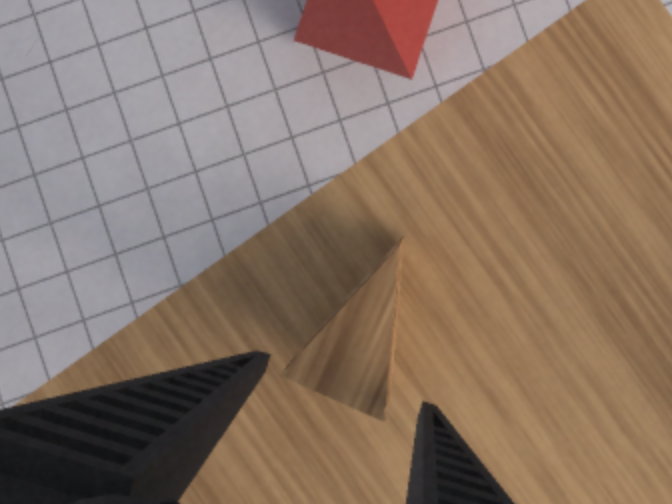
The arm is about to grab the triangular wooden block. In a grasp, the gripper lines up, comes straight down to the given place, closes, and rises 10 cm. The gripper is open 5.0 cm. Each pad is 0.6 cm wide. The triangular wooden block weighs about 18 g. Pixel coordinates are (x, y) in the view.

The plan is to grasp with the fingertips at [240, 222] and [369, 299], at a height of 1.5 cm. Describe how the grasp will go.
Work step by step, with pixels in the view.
Way in: a finger hits the triangular wooden block at [368, 324].
Answer: A finger hits the triangular wooden block on the way in.
